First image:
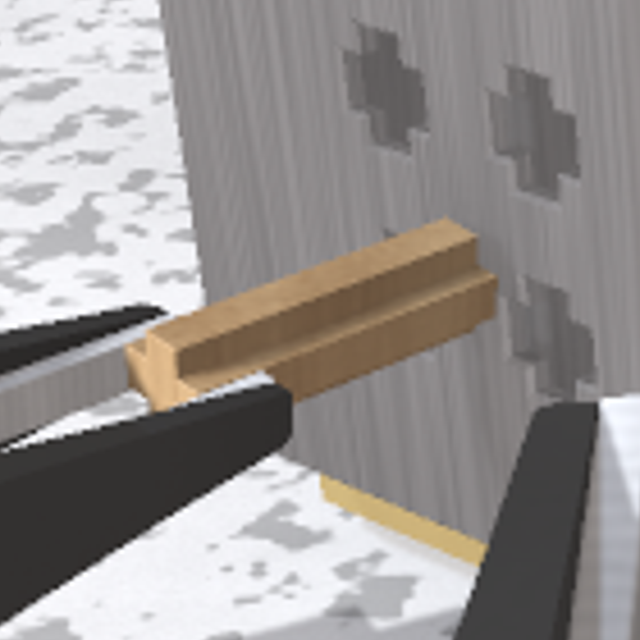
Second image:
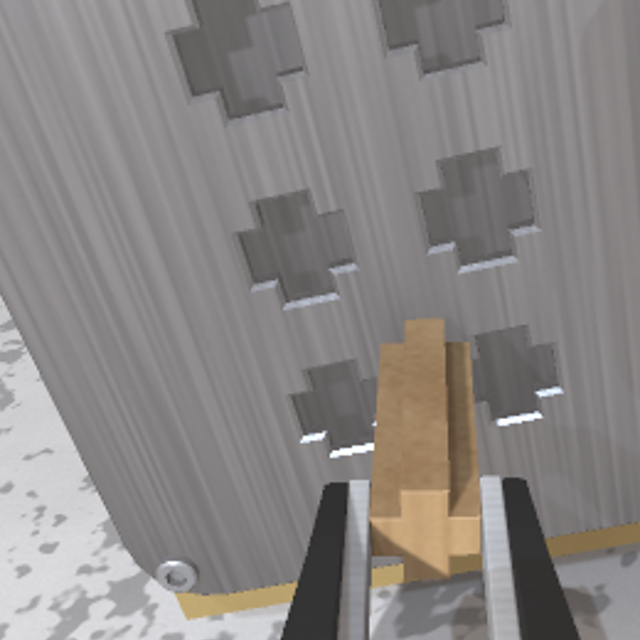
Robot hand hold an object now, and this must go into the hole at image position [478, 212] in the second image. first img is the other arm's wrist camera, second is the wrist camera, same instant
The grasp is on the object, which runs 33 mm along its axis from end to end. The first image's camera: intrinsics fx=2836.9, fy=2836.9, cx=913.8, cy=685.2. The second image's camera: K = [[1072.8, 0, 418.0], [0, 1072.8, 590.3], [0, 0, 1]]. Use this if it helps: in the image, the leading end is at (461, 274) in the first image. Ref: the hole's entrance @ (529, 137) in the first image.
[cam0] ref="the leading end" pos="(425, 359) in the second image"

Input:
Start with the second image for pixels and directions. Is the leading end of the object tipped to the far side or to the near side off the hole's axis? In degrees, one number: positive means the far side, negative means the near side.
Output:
0.0
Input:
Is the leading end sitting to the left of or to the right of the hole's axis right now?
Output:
left
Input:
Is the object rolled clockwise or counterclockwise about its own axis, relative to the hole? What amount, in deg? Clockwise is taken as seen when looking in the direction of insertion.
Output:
clockwise, 10.7°
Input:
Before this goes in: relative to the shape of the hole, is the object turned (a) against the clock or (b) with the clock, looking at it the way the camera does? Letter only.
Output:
b
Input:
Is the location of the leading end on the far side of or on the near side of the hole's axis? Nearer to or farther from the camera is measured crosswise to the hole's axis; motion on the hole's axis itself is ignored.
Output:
far side
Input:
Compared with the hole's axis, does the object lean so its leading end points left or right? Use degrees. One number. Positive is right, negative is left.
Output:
0.8
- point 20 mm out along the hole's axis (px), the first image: (349, 202)
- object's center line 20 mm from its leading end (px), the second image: (425, 458)
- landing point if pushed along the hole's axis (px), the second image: (425, 351)
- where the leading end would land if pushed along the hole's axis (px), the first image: (477, 267)
